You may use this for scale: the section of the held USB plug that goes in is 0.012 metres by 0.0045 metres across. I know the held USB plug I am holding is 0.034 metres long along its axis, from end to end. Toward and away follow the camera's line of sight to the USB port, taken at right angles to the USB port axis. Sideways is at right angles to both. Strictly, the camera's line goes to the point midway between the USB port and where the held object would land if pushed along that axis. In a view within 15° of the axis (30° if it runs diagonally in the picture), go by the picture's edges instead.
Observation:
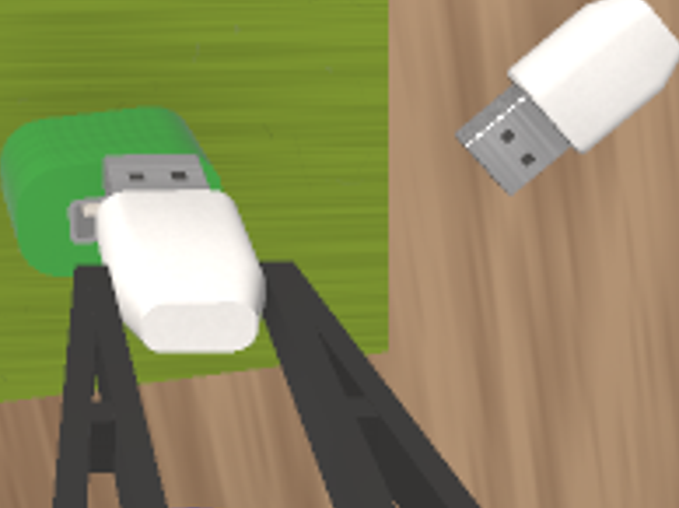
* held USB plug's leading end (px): (149, 169)
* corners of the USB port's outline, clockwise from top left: (74, 205), (167, 194), (169, 227), (76, 238)
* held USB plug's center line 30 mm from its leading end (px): (193, 307)
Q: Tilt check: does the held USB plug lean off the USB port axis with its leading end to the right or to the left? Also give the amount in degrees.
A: right, 5 deg
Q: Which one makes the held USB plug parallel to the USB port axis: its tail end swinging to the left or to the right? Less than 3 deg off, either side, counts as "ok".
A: right
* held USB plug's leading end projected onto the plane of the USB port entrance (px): (148, 166)
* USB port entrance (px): (122, 216)
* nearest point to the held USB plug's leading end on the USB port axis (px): (123, 219)
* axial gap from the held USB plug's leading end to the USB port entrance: 0.7 mm
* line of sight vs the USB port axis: 31 deg
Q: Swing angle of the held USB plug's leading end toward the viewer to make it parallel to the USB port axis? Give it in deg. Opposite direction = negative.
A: -1
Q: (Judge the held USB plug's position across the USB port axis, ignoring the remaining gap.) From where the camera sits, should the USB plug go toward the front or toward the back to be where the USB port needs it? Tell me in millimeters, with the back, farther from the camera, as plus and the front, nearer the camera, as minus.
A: +4.9 mm
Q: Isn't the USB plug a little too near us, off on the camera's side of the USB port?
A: Yes
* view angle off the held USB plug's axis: 31 deg
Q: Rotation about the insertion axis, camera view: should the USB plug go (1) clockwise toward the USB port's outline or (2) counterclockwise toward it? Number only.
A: 2
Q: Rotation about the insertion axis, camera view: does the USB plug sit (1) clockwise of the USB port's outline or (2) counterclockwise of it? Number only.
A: 1
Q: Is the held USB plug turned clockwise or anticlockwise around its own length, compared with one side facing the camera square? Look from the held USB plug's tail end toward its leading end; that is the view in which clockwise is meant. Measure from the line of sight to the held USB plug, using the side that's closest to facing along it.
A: clockwise
